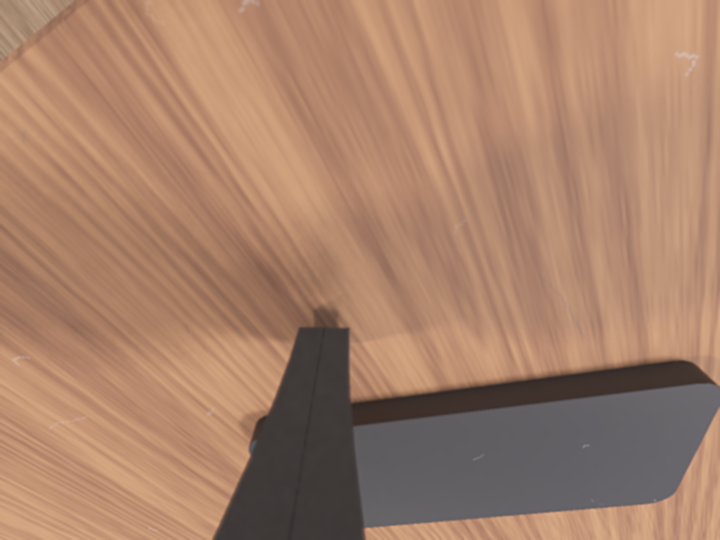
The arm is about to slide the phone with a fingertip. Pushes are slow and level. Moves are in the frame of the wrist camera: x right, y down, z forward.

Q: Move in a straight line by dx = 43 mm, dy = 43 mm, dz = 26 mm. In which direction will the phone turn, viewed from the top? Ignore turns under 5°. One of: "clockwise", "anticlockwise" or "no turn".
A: no turn

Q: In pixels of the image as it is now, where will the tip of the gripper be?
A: (452, 445)
